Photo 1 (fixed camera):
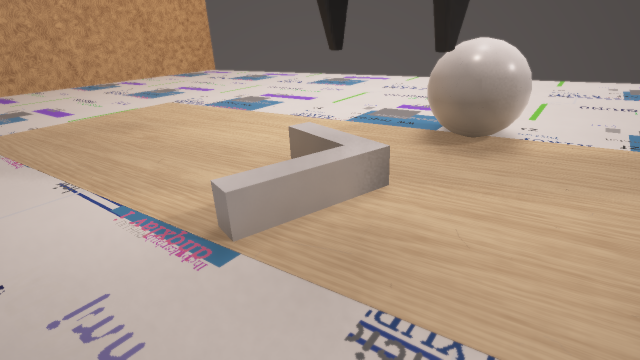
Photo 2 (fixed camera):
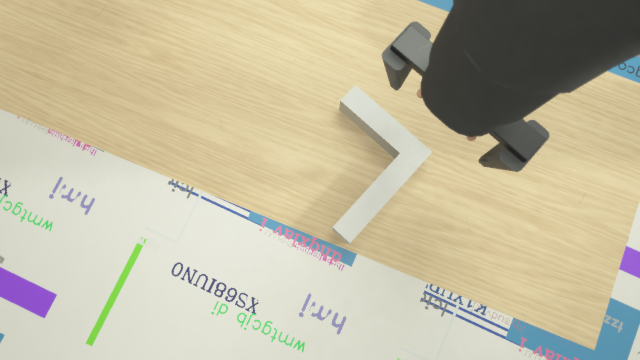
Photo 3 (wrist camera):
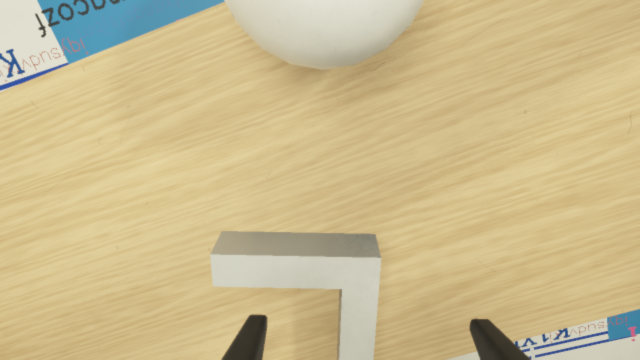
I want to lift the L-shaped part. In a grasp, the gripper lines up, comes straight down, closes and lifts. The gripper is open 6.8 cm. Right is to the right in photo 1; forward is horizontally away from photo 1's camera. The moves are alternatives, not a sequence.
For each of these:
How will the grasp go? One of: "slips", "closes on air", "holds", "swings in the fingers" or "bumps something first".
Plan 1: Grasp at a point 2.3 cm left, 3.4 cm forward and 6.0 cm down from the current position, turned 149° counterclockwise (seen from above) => bumps something first
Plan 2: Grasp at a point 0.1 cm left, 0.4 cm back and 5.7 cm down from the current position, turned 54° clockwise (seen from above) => slips
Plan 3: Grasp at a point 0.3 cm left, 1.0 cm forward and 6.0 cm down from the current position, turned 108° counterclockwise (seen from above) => bumps something first
